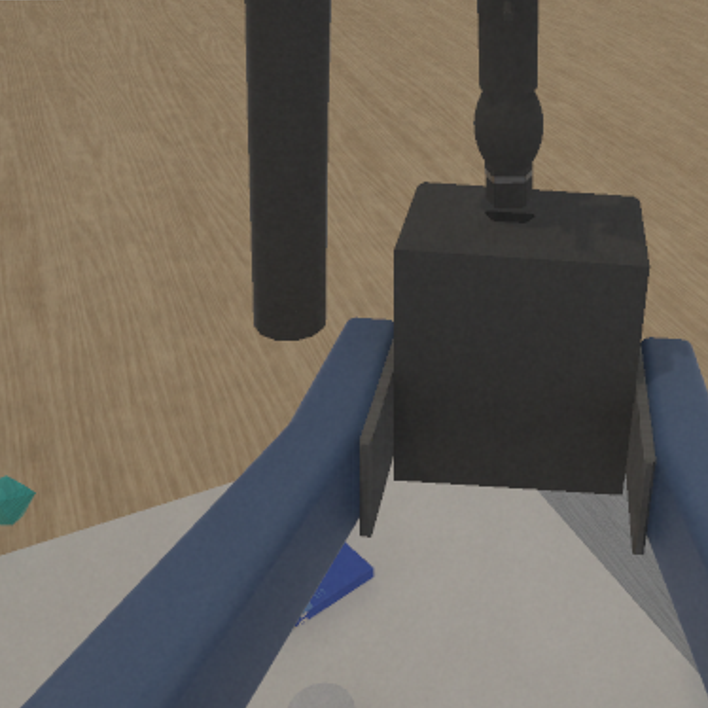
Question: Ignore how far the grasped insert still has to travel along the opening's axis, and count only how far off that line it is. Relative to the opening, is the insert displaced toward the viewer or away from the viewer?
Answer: Toward the viewer

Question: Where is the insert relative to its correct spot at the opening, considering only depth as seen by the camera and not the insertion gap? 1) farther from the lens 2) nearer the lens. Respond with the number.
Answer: 2

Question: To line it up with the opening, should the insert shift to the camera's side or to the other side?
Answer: the other side

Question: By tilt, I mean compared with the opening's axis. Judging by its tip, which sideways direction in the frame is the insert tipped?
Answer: Right

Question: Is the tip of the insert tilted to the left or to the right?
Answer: The tip is tilted to the right.

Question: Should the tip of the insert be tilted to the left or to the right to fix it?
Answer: The tip should be tilted to the left.

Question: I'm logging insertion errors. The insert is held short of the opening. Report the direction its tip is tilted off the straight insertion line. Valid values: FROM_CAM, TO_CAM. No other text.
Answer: FROM_CAM
